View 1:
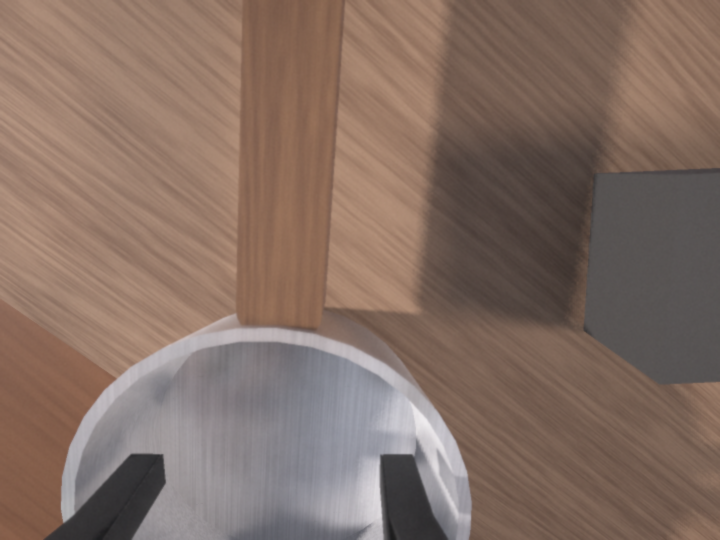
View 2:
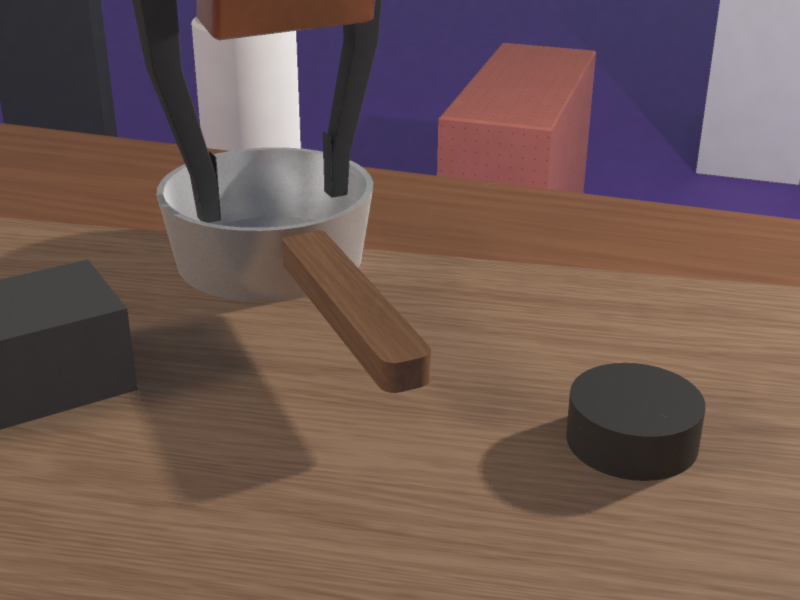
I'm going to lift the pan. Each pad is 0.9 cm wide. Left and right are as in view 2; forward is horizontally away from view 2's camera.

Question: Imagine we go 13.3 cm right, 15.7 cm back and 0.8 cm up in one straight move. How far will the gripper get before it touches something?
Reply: About 1.5 cm
